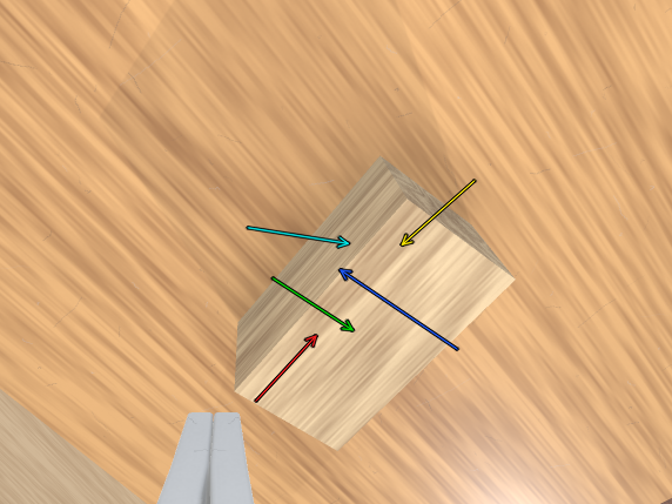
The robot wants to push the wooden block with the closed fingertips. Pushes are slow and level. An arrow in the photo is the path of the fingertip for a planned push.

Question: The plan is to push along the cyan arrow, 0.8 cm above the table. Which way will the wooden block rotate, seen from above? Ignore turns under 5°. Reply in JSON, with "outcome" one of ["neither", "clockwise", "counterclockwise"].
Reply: {"outcome": "clockwise"}

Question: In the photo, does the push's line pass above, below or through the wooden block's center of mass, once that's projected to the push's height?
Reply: Above it

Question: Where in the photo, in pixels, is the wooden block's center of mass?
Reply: [358, 303]

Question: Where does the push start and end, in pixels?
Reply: From [247, 227] to [348, 243]
